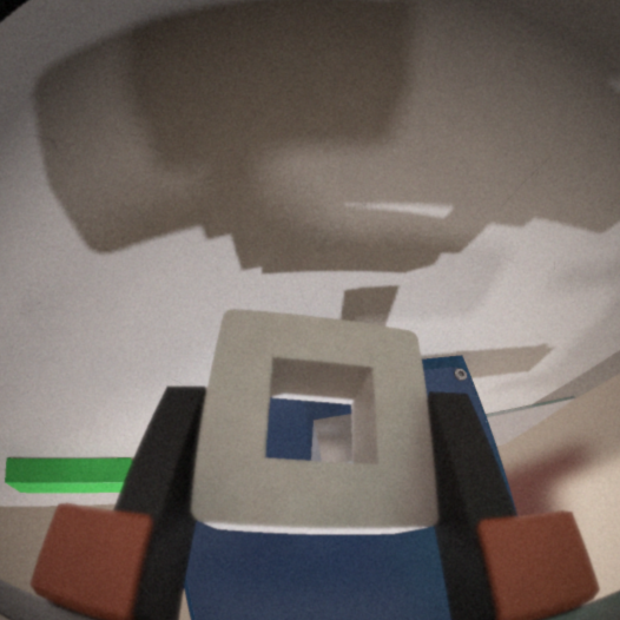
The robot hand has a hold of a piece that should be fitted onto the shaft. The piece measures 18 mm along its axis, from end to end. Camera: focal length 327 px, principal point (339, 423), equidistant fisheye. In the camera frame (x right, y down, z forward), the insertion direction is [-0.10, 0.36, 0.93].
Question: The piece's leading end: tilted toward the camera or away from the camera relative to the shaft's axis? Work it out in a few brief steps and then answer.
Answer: If it were straight, the piece would be seen about 18° from end-on
It's seen about 21° from end-on
Its back end leans 21 - 18 = 3° away from the camera, so its leading end points toward the camera
Final answer: Toward
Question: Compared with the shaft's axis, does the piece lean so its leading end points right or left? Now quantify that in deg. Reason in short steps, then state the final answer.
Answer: Leading end at (310, 439)
10 mm back along its center line: (316, 423)
If it were straight, that would be at (310, 424)
The difference has a component of 5.5 px right
At about 4.93 px/mm, that's 5.5 / 4.93 = 1.1 mm
Its back end leans asin(1.1 / 10) = 6° that way, so its leading end points left
Final answer: Left, 6°
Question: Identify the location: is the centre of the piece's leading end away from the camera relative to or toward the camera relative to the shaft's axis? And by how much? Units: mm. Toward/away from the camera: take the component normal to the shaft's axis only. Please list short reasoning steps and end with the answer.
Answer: Leading end at (310, 439), shaft at (342, 438)
Gap along the axis ≈ 9.9 mm
Pushed straight on, it lands at (309, 451)
Its miss has a component of 19.2 px toward the camera
Scale that way ≈ 3.63 px/mm
Offset = 19.2 / 3.63 = 5.3 mm
Final answer: Toward, 5.3 mm
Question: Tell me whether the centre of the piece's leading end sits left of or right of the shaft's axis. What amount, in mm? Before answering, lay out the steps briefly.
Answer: Leading end at (310, 439), shaft at (342, 438)
Gap along the axis ≈ 9.9 mm
Pushed straight on, it lands at (309, 451)
Its miss has a component of 29.5 px left
Scale that way ≈ 3.81 px/mm
Offset = 29.5 / 3.81 = 7.7 mm
Final answer: Left, 7.7 mm
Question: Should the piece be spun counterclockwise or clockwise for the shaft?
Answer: Counterclockwise
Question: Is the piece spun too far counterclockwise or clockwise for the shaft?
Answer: Clockwise
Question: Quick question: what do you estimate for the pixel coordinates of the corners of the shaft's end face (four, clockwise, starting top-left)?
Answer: (313, 420), (360, 412), (371, 457), (323, 466)
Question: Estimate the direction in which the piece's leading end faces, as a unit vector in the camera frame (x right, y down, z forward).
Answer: [-0.21, 0.37, 0.90]
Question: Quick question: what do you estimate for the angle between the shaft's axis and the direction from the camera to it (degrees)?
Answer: 20°
